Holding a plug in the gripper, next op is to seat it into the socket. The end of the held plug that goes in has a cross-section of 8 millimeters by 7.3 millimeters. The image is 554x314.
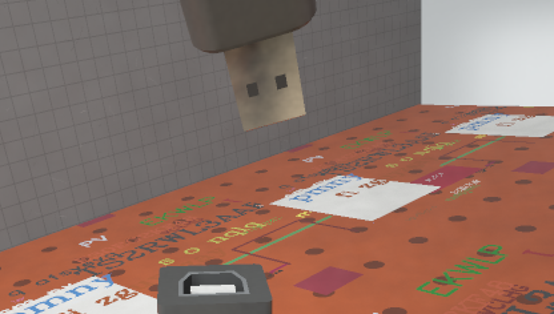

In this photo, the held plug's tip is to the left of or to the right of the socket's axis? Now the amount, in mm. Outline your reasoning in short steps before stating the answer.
Leading end at [270, 108], socket at [212, 283]
Gap along the axis ≈ 24.0 mm
Pushed straight in, it lands at [267, 279]
Its miss has a component of 54.2 px to the right
Scale that way ≈ 6.92 px/mm
Offset = 54.2 / 6.92 = 7.8 mm
Final answer: right, 7.8 mm
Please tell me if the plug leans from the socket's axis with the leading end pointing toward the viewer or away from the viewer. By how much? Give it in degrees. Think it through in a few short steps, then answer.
If it were straight, the plug would be seen about 83° from end-on
It's seen about 55° from end-on
Its rear end leans 83 - 55 = 28° toward the viewer, so its leading end points away from the viewer
Final answer: away, 28°
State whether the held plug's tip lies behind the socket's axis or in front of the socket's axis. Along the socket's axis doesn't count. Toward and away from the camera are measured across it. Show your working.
Leading end at [270, 108], socket at [212, 283]
Gap along the axis ≈ 24.0 mm
Pushed straight in, it lands at [267, 279]
Its miss has a component of 3.1 px away from the viewer
Scale that way ≈ 2.55 px/mm
Offset = 3.1 / 2.55 = 1.2 mm
Final answer: behind
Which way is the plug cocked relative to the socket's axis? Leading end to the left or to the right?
right
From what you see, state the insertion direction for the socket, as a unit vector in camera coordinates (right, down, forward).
[0.01, 0.91, 0.42]
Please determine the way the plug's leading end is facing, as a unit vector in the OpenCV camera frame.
[0.24, 0.59, 0.77]
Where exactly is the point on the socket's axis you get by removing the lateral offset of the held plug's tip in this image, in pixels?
[209, 109]
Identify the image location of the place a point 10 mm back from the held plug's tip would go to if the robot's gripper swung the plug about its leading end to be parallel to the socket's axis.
[271, 23]
